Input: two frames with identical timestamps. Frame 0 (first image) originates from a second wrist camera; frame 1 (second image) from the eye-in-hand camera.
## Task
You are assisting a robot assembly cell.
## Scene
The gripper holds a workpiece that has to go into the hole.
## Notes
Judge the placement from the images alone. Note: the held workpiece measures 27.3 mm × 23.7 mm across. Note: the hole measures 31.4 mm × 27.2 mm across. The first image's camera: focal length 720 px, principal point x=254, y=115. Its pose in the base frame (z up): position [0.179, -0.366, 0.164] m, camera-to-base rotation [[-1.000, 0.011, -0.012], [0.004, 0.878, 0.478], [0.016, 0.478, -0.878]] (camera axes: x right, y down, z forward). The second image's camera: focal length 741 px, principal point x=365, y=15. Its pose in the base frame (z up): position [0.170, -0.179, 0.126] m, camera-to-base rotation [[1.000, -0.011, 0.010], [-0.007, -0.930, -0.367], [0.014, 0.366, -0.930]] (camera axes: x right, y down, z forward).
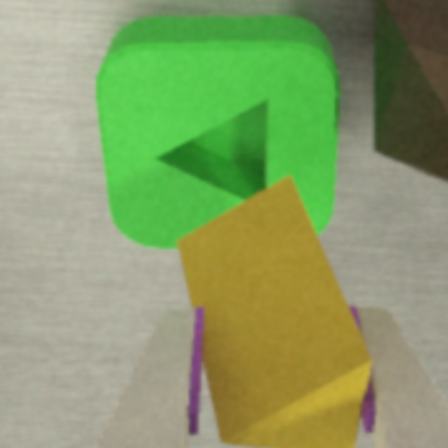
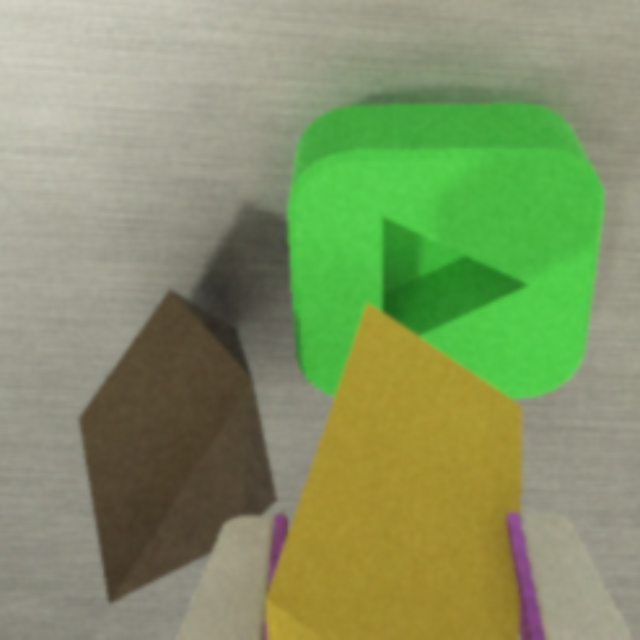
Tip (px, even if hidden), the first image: x=250, y=226
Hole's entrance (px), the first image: x=229, y=157
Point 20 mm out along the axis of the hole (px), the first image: x=228, y=206
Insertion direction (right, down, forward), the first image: [-0.02, -0.48, 0.88]
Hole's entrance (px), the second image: x=431, y=286
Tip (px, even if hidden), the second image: x=417, y=384
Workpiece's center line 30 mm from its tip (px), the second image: x=379, y=571
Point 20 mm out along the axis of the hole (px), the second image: x=443, y=376
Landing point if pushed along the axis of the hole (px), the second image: x=407, y=276
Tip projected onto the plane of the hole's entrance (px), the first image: x=249, y=166
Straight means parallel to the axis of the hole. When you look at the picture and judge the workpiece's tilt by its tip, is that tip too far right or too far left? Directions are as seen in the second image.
The tip is too far right.
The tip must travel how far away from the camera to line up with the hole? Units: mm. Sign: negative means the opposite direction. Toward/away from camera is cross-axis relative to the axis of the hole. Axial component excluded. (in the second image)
3
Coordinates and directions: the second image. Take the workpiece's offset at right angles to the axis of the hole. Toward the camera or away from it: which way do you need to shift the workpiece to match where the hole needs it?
Away
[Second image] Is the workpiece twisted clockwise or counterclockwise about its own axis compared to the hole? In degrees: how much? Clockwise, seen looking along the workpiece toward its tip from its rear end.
Clockwise, 1 degree
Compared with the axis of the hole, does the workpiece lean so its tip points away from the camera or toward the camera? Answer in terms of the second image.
Away
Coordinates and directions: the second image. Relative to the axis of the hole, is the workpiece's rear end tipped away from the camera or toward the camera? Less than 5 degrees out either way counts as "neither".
Toward
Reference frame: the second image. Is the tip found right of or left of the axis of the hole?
Left
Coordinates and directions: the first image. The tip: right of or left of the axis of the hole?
Right
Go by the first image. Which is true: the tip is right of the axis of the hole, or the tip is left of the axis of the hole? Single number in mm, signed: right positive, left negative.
5
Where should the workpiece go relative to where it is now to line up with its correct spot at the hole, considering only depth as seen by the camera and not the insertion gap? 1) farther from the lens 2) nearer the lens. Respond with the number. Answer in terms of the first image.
2
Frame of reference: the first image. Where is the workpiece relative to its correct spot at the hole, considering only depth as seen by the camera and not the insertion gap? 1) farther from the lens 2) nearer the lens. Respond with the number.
1
